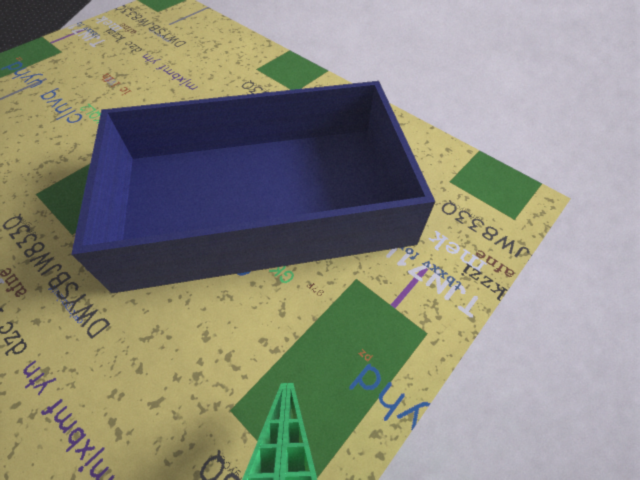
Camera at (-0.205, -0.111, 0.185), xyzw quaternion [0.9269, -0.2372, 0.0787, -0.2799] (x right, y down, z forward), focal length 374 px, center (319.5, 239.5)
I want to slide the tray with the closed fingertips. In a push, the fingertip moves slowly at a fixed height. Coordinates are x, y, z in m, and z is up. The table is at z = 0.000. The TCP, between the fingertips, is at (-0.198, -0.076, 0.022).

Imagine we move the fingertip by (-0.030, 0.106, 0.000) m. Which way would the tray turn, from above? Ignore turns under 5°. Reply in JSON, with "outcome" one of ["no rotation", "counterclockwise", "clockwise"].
{"outcome": "clockwise"}

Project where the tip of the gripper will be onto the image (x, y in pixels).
(146, 235)
